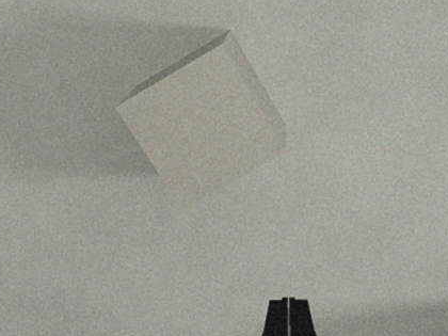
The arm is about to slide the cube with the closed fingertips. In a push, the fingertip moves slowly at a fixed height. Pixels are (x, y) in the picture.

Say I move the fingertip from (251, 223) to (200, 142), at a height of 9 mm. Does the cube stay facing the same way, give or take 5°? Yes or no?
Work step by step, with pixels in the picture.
In the picture, it goes mostly up.
The center of mass is at (207, 116). Projected to the push's height, it's at (210, 109).
The push's line passes left of the center of mass.
Pushing up, left of the center of mass, turns it clockwise.
Answer: No
